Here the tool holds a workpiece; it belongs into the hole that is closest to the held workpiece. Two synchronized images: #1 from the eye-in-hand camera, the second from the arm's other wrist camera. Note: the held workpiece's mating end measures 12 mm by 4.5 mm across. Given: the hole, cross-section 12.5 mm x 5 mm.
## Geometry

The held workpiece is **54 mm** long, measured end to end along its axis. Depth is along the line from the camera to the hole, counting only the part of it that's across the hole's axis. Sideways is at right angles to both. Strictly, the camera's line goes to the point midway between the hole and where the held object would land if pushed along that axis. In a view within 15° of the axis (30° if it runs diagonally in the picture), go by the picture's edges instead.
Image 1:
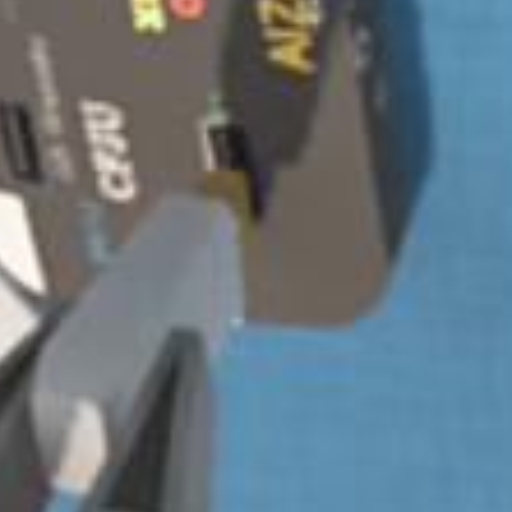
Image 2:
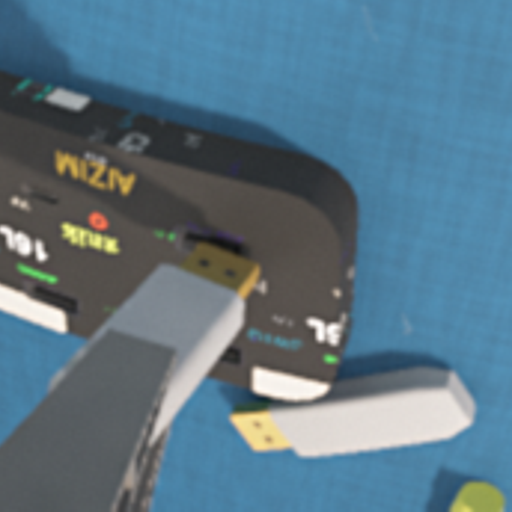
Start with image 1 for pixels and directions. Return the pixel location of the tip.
[232, 210]

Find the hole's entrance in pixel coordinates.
[232, 167]

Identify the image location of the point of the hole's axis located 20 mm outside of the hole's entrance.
[183, 254]

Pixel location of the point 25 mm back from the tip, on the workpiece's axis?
[166, 307]

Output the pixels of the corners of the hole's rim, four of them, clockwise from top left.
[205, 123], [244, 126], [259, 209], [221, 206]

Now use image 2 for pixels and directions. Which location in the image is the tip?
[229, 260]

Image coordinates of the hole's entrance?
[208, 246]

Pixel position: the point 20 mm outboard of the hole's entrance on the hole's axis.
[169, 306]

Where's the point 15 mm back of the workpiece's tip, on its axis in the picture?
[193, 304]

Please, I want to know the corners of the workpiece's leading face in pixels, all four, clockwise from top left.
[201, 240], [259, 263], [258, 280], [200, 257]

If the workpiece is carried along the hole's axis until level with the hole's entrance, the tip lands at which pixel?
[233, 253]

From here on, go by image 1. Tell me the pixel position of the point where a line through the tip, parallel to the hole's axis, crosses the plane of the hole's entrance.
[237, 200]

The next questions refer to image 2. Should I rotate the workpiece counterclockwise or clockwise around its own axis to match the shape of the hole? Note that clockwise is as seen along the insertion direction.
counterclockwise

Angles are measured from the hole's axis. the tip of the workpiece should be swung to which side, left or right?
left

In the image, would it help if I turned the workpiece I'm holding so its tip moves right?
No
